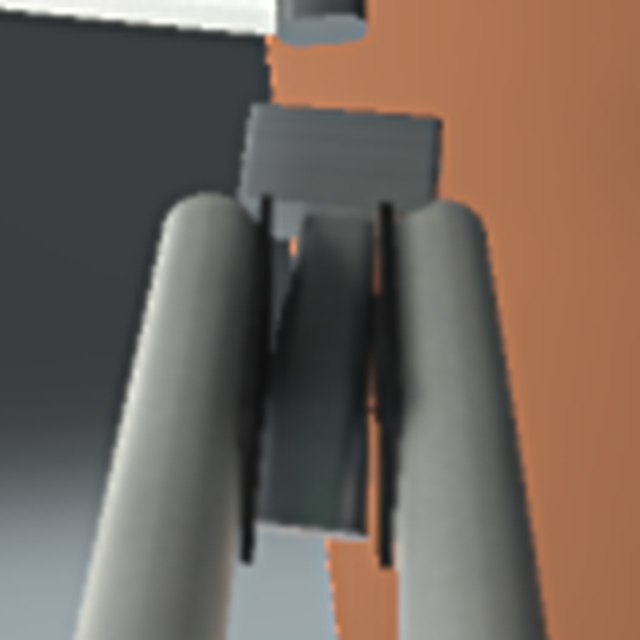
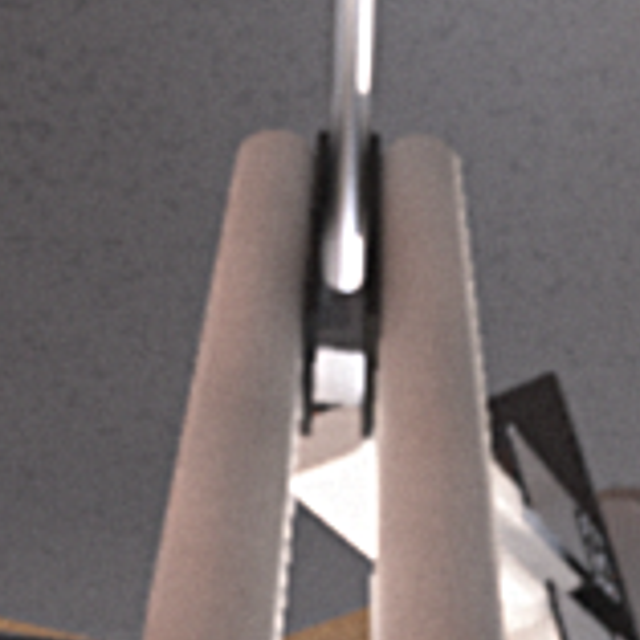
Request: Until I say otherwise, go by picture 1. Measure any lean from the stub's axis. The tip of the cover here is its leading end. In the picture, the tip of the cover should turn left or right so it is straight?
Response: left
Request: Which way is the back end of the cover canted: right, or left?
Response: It's canted left.
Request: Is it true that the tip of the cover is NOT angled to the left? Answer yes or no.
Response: yes
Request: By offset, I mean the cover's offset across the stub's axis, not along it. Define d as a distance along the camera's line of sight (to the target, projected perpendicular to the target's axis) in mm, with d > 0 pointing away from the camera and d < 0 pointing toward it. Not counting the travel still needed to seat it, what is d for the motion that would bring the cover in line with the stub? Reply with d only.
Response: -1.0
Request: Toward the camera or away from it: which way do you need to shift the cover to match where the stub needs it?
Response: Toward
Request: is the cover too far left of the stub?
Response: no
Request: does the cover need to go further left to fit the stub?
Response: yes
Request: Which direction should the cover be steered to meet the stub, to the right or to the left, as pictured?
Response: It should be steered to the left.
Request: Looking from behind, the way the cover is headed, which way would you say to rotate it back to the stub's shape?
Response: Counterclockwise.
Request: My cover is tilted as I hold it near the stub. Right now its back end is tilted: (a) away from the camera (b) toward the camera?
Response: a
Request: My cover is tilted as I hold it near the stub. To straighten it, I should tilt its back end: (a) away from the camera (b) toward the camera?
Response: b
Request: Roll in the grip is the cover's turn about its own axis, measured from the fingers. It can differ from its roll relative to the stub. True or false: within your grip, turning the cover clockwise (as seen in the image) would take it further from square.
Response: False
